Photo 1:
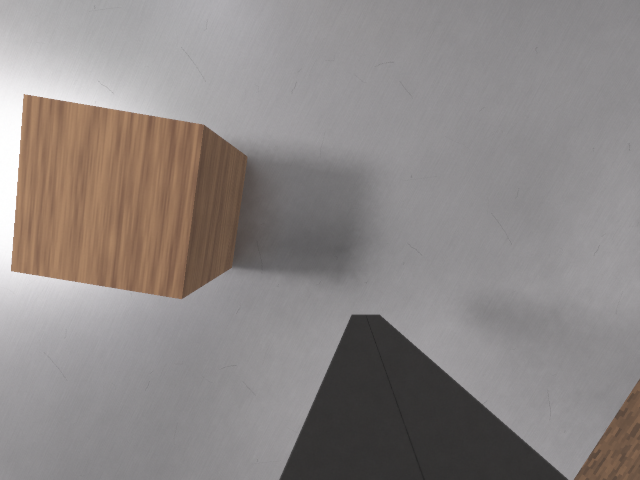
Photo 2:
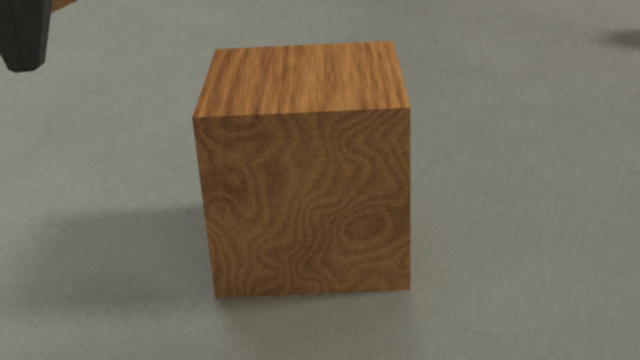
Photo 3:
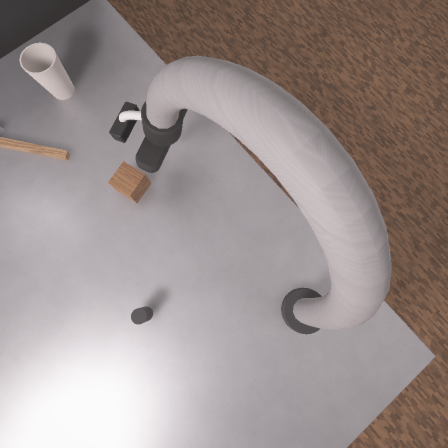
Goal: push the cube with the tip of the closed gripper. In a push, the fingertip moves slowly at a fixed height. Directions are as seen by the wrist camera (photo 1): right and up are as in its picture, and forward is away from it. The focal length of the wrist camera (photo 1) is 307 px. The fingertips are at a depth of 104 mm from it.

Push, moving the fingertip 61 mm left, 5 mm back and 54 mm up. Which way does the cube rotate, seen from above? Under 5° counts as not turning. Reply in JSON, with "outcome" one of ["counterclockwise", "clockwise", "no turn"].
{"outcome": "counterclockwise"}

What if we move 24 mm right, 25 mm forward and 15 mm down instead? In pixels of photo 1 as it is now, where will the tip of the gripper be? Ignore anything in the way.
(413, 346)

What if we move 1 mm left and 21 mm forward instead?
(354, 313)
